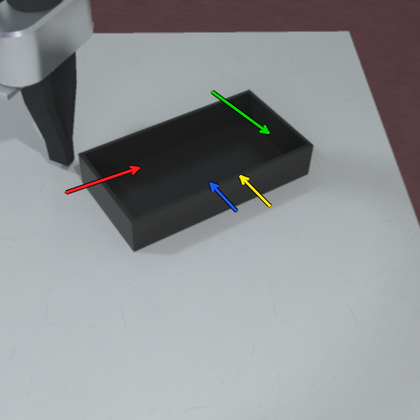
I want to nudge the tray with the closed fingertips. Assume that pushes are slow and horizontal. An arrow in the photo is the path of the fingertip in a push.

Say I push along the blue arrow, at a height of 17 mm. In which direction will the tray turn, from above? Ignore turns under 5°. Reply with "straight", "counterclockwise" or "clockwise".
straight
